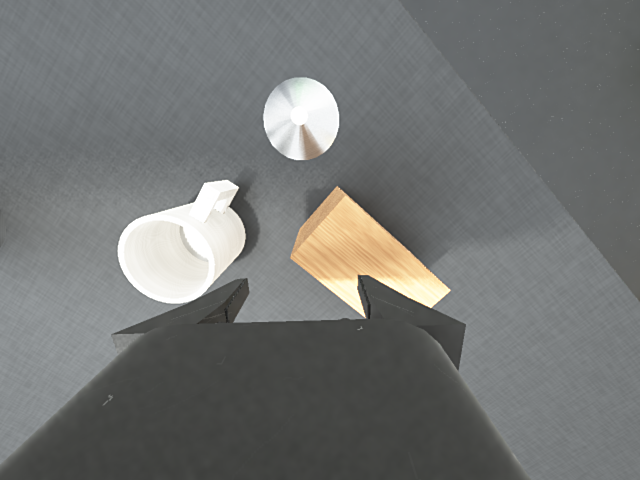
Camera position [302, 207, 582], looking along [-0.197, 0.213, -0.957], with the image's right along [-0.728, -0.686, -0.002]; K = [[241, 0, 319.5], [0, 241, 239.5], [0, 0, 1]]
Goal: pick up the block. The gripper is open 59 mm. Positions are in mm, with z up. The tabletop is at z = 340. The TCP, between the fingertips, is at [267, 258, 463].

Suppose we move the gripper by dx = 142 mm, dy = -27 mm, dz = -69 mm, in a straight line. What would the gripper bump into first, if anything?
Nothing

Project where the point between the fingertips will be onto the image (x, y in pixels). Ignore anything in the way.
[181, 79]

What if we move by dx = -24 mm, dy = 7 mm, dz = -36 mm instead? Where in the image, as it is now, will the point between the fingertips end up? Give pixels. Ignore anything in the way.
[324, 287]

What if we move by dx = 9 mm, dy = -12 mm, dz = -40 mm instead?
[309, 236]
